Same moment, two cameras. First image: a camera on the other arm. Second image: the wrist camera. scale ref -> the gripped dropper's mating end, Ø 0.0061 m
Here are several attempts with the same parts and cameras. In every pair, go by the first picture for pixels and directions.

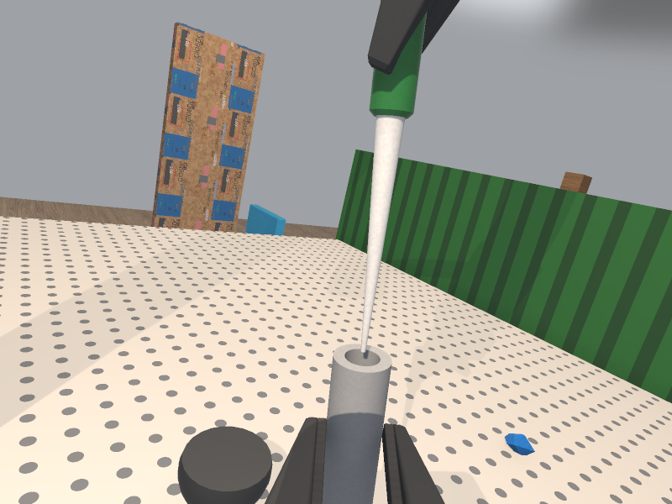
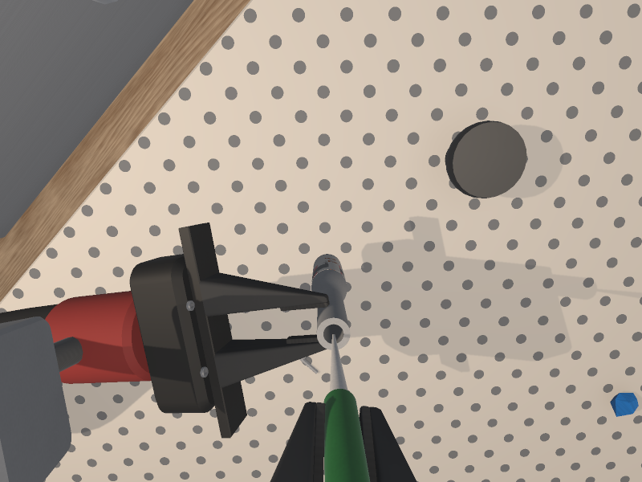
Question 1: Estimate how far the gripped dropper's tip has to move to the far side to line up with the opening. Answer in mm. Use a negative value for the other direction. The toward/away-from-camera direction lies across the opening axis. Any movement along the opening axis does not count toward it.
0.0
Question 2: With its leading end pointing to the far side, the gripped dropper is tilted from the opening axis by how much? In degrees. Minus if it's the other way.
0
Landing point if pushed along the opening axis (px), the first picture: (362, 357)
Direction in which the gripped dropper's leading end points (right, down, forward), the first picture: [-0.09, 0.97, 0.24]
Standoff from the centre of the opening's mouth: 1.6 mm

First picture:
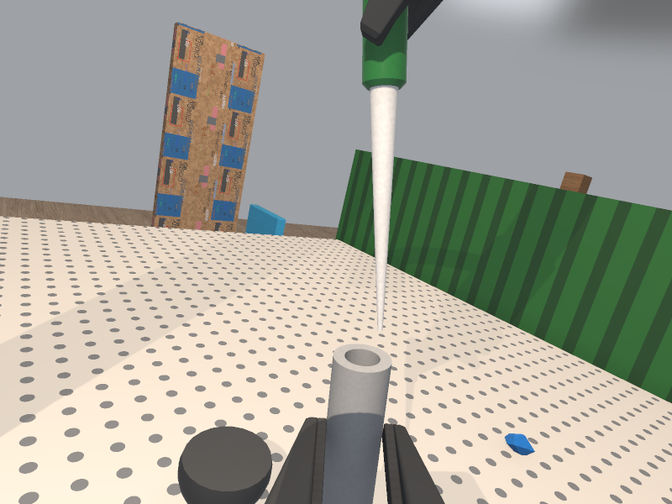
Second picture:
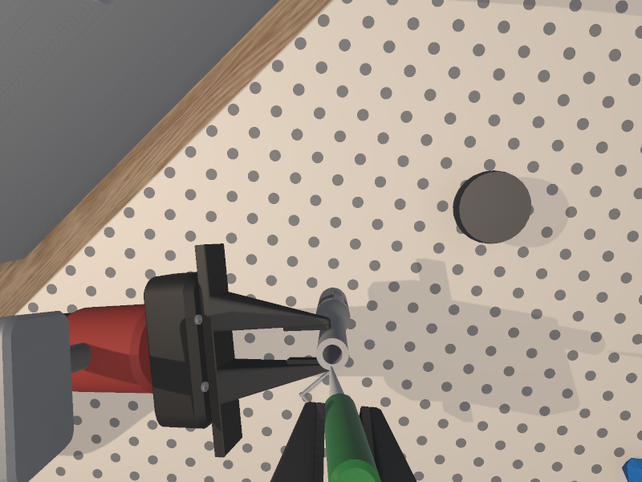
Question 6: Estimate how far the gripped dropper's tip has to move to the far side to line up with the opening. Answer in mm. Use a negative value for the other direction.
0.4
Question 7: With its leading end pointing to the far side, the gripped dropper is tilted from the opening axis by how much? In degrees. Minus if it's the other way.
-3
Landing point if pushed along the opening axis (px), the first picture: (376, 360)
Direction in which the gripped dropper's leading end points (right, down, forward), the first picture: [0.01, 0.98, 0.18]
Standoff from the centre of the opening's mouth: 7.8 mm

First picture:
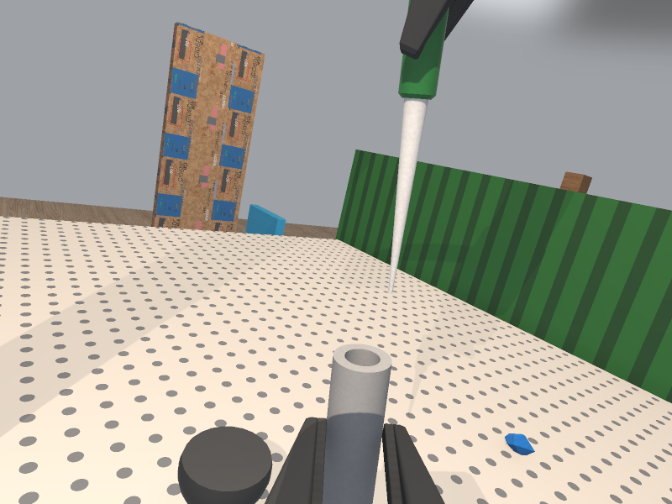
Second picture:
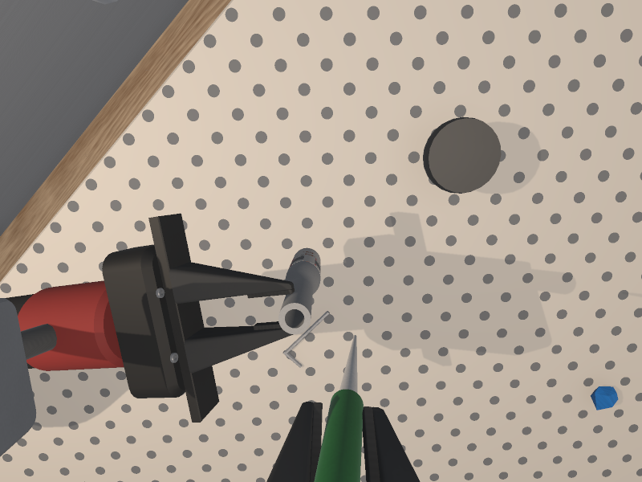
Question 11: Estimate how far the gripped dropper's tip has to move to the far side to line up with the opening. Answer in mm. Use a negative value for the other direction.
-26.1
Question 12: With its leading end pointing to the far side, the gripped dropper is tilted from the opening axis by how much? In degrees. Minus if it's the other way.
8
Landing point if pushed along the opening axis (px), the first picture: (386, 320)
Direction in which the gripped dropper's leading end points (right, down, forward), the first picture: [-0.07, 0.93, 0.36]
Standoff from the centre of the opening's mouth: 8.8 mm

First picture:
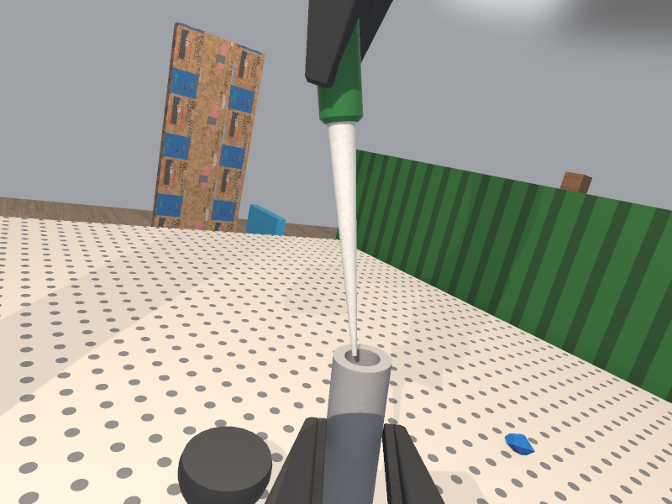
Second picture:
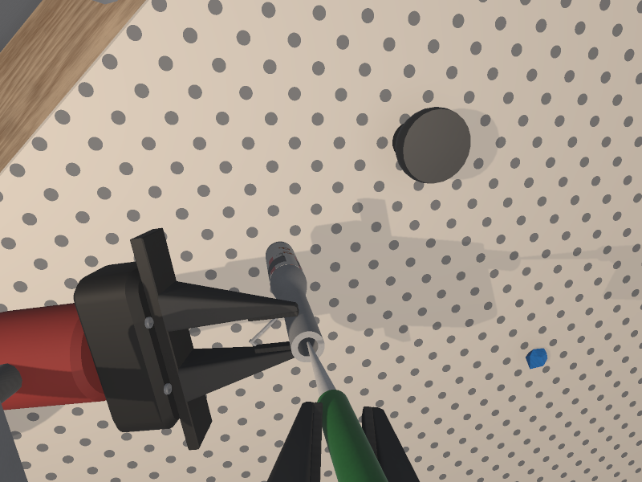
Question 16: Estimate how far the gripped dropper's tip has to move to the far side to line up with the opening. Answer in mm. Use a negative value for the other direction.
-0.2
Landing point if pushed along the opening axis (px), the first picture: (354, 355)
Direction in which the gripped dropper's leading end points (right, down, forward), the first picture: [0.06, 0.97, 0.23]
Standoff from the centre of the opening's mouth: 0.2 mm

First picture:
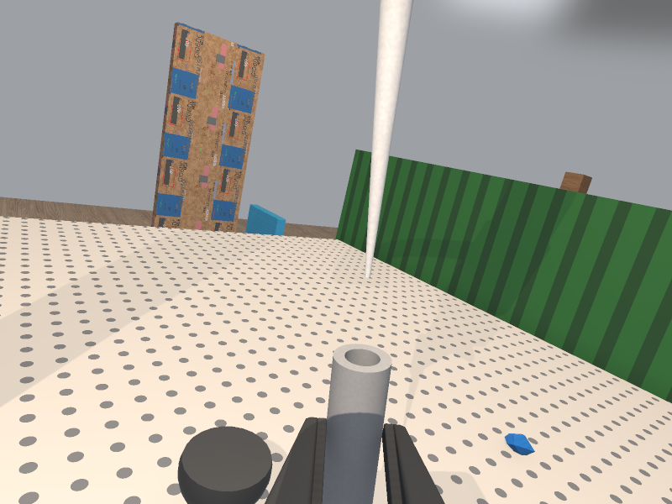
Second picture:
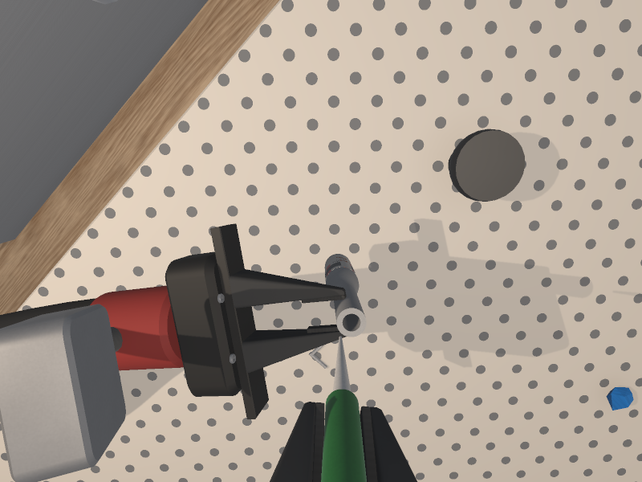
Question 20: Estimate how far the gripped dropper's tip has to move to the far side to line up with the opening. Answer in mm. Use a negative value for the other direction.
6.3
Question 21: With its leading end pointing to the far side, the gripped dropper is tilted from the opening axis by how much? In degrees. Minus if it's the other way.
2
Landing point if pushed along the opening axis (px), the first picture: (356, 369)
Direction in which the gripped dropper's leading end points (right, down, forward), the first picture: [-0.08, 0.96, 0.28]
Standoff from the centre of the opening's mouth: 22.2 mm

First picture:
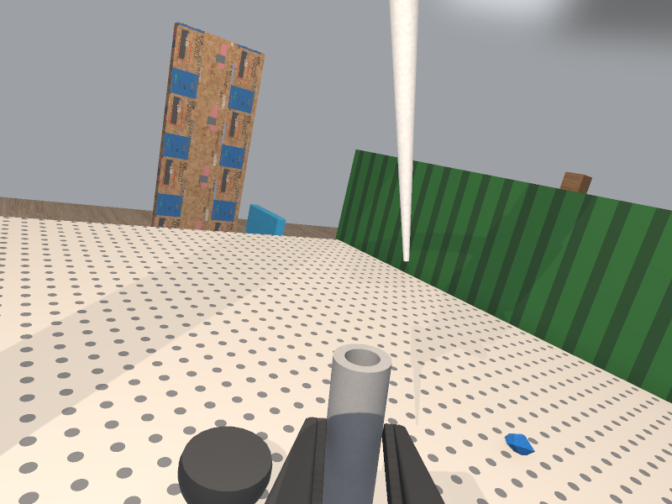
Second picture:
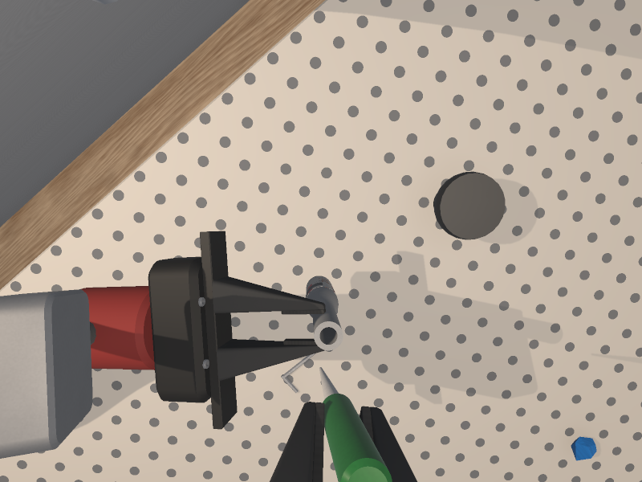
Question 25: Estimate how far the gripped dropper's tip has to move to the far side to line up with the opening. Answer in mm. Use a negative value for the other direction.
4.1
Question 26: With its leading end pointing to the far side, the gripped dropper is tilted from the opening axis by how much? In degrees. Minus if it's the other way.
-2
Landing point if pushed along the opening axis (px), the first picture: (391, 370)
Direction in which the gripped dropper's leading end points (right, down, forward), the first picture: [0.04, 0.98, 0.18]
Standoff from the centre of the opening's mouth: 26.3 mm
